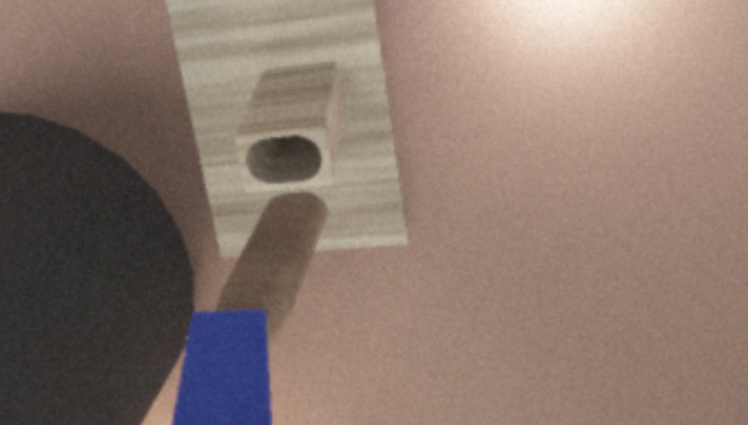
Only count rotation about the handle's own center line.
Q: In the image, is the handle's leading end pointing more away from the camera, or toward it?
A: away

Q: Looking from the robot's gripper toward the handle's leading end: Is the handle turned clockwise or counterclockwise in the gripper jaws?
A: counterclockwise

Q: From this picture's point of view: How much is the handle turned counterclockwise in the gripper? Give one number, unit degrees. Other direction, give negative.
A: 8
